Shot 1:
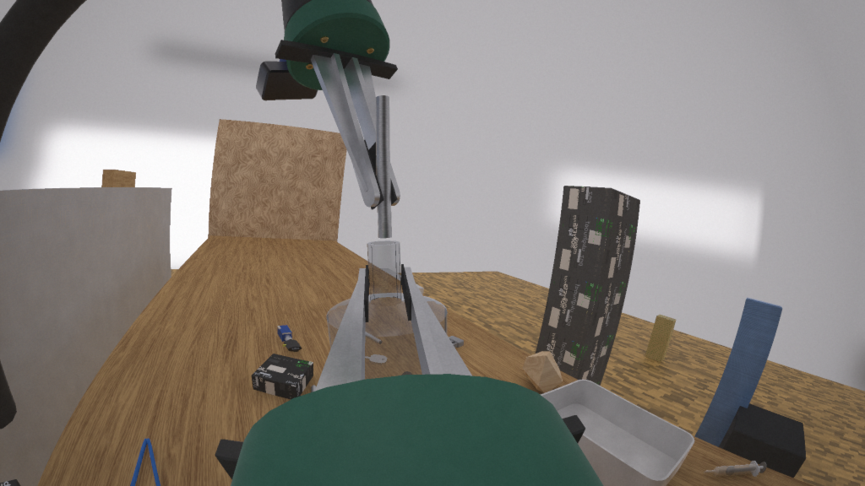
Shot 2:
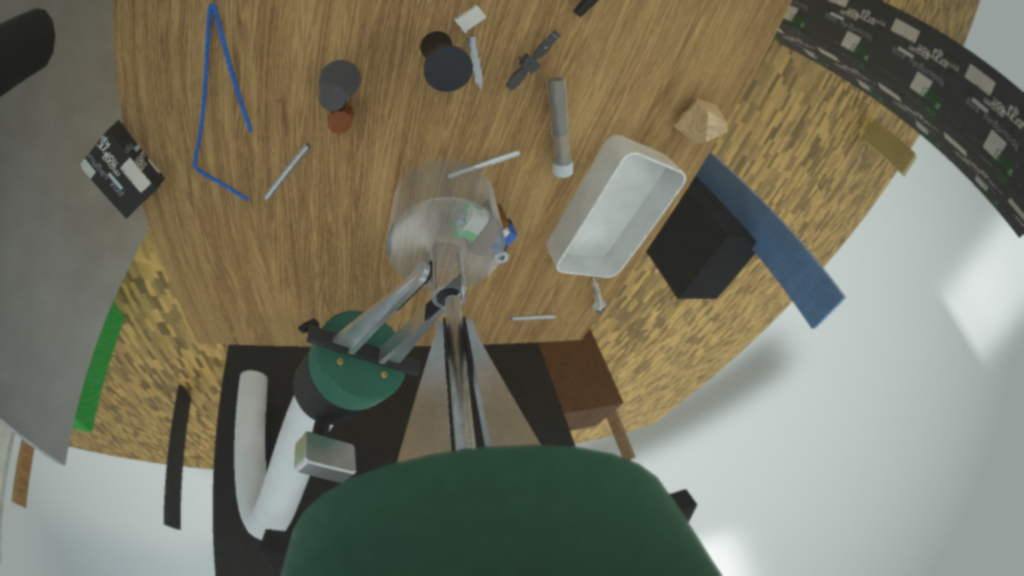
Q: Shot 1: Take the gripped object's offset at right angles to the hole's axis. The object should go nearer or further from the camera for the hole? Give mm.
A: Nearer, 1.4 mm.
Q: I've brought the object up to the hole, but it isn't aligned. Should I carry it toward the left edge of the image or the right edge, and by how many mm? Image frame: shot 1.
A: The left edge, 1.0 mm
